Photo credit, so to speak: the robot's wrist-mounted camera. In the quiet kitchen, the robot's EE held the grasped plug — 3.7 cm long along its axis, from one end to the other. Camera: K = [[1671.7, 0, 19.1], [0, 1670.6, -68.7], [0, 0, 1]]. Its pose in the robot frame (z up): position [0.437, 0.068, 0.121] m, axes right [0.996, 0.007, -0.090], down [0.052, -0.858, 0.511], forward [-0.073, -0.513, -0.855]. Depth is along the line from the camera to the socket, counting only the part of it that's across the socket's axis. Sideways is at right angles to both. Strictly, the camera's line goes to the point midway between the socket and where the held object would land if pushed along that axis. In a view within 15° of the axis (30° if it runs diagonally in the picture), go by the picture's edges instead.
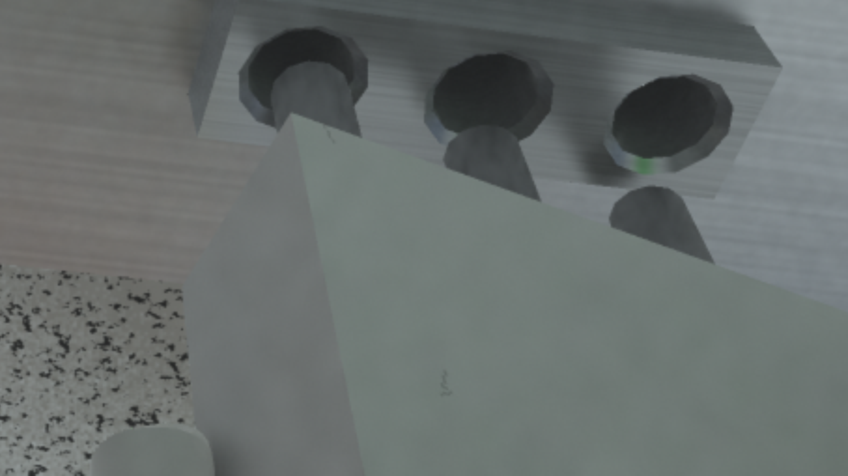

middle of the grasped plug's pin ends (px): [482, 155]
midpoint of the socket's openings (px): [488, 103]
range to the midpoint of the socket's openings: 10.9 cm
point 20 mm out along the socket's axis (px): [594, 340]
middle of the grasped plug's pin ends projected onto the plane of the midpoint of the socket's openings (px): [473, 134]
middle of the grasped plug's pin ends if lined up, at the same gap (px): [497, 123]

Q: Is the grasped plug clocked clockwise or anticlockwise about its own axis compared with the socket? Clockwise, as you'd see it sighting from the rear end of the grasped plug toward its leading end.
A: clockwise

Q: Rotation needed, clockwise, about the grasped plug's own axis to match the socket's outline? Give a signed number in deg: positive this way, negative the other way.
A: -12.4

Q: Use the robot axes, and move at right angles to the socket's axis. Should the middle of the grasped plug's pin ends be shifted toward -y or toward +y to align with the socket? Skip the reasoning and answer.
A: +y

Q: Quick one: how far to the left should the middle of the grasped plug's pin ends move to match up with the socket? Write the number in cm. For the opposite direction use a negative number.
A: -0.2

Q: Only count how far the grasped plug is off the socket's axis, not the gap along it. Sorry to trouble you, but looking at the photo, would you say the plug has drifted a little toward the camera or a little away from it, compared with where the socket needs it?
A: away

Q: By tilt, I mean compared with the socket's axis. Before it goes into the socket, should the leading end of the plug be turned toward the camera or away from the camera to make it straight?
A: toward

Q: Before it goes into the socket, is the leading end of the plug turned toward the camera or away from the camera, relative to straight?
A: away

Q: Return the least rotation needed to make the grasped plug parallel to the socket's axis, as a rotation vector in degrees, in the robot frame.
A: [2, 3, 0]

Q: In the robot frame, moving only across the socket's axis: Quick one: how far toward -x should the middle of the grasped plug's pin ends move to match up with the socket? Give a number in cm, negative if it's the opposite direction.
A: -0.1
